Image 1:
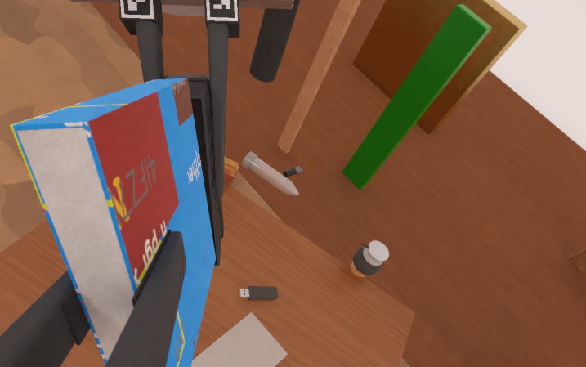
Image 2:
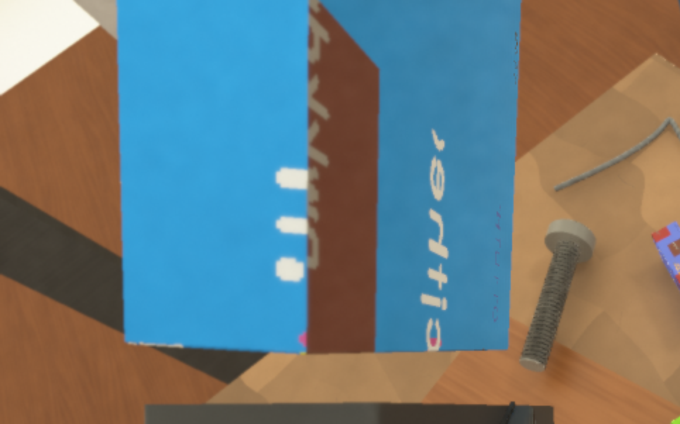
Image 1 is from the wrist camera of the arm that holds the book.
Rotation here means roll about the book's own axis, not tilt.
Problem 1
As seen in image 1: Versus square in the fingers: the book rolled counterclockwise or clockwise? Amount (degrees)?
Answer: 2° counterclockwise
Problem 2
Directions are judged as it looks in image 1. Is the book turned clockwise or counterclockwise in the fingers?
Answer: Counterclockwise
